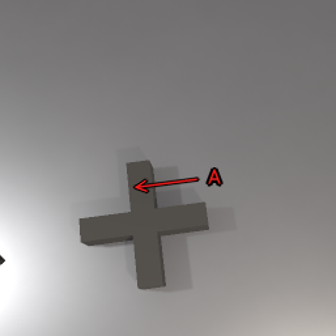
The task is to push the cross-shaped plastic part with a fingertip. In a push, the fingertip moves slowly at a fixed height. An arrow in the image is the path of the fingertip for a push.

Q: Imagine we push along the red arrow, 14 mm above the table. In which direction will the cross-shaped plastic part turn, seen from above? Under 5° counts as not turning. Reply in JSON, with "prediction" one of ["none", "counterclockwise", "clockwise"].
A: {"prediction": "counterclockwise"}
